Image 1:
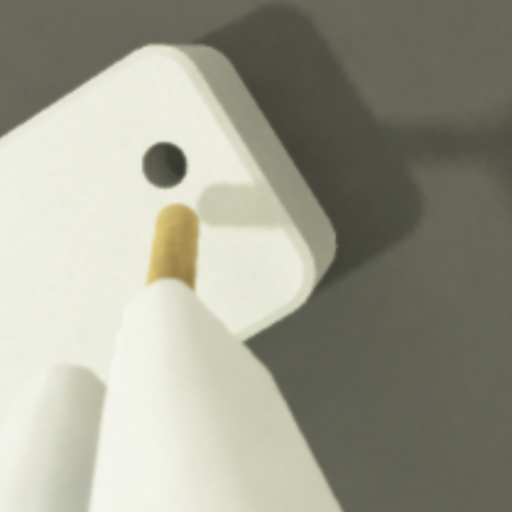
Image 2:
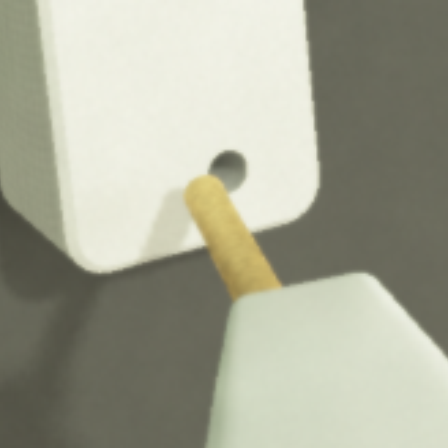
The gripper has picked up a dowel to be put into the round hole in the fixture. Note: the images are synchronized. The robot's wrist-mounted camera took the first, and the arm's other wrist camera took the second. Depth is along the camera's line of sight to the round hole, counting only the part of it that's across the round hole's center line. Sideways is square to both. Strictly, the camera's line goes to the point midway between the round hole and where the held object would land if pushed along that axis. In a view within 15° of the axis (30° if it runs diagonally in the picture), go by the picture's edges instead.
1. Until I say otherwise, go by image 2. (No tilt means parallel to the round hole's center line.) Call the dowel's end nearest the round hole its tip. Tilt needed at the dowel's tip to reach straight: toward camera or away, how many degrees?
Toward, 11°
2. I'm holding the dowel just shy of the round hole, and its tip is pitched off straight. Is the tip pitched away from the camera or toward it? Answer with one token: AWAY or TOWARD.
AWAY
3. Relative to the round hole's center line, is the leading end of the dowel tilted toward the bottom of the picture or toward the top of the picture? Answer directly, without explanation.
Up
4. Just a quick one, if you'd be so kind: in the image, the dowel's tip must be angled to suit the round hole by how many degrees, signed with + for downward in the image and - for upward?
+12°
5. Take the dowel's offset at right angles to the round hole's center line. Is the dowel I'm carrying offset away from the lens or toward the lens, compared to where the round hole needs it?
It's offset toward the lens.
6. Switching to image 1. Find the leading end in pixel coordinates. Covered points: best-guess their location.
(177, 222)
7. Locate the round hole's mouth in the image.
(164, 165)
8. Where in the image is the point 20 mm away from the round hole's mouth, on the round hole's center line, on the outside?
(123, 180)
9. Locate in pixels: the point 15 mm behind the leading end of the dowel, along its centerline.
(172, 270)
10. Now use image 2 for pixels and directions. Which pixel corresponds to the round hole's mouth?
(227, 171)
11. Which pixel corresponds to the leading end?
(203, 192)
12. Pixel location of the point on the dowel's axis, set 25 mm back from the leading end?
(249, 279)
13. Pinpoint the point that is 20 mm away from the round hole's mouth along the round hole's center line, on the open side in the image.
(308, 219)
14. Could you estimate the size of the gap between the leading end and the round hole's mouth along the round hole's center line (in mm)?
6.3 mm
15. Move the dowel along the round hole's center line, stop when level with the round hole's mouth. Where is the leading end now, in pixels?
(180, 178)
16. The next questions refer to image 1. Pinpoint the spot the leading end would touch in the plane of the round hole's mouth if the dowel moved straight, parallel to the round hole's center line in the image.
(188, 216)
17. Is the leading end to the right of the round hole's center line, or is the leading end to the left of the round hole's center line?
Right
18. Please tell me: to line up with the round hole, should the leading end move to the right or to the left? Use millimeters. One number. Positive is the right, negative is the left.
-2.9
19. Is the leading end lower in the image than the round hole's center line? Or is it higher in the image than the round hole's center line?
Lower
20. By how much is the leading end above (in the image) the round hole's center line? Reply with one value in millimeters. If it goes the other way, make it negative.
-6.0
